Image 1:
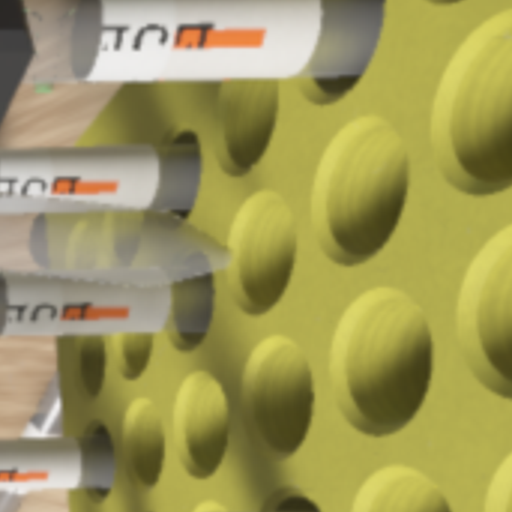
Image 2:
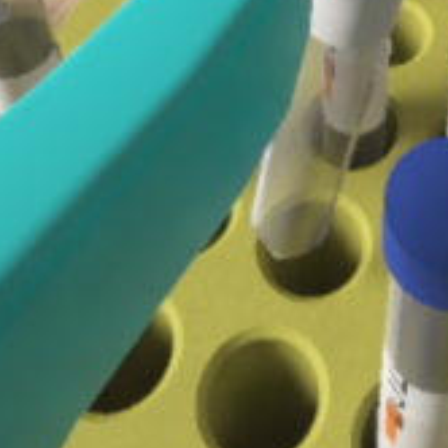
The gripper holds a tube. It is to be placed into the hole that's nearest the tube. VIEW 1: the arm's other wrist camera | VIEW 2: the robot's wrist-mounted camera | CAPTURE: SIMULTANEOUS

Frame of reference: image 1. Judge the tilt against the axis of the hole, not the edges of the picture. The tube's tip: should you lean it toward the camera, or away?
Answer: away
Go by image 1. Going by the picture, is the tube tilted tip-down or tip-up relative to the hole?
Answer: tip-down
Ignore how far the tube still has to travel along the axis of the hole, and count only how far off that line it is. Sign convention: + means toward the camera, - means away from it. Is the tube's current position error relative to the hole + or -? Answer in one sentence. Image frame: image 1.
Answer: The error is +.
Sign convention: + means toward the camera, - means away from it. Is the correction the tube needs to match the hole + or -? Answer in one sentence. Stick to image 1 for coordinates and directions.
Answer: The correction is -.
